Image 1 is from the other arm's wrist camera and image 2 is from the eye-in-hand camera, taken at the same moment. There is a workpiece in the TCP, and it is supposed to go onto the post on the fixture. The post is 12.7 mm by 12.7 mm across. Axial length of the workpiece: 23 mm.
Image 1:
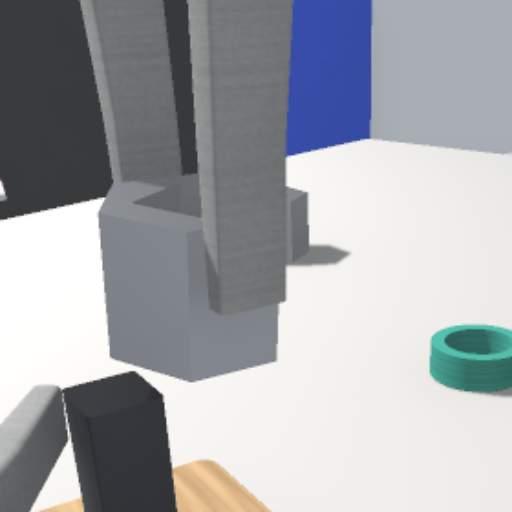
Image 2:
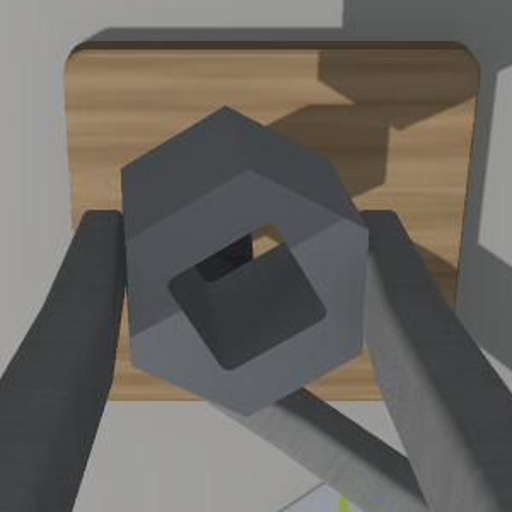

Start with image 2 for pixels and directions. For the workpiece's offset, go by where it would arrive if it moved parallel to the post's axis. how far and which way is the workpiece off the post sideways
2.7 mm right
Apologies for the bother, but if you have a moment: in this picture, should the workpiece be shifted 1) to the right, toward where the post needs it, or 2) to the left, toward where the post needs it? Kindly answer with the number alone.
2
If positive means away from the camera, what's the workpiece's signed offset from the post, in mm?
-14.3 mm
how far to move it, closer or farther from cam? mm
farther, 14.3 mm
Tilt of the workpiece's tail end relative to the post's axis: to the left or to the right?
right
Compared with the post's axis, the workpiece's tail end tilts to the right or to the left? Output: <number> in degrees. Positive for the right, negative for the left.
5
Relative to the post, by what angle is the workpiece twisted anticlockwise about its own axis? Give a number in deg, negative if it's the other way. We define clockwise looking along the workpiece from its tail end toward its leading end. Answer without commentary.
31
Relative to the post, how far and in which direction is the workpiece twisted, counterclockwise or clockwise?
It's twisted 31° counterclockwise.
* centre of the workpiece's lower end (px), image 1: (196, 340)
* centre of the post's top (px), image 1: (112, 393)
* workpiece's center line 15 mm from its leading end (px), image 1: (194, 249)
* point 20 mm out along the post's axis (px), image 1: (93, 270)
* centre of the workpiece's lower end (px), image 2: (225, 219)
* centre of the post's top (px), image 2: (206, 298)
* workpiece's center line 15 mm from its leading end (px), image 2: (239, 269)
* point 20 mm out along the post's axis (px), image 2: (206, 376)
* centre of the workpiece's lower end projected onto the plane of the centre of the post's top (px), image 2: (225, 199)
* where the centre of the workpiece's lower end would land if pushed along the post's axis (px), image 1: (200, 376)
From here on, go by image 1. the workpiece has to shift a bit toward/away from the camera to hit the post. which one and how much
toward, 2.8 mm
